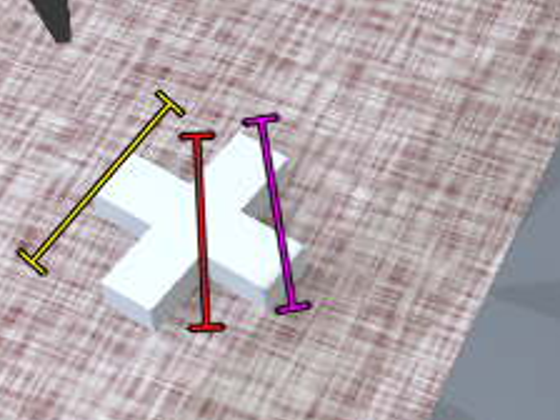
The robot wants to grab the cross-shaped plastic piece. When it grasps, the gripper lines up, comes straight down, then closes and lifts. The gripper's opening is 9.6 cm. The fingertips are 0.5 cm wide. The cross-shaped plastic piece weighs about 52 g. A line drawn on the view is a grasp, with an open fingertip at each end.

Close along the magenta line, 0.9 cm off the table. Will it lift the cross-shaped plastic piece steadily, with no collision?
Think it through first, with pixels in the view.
Open fingertips: [260, 119] and [293, 307]
Way in: clear.
The fingers overlap it by 0.6 cm from their tips.
They meet a corner or a slope.
That's too steep for friction to hold.
Answer: No
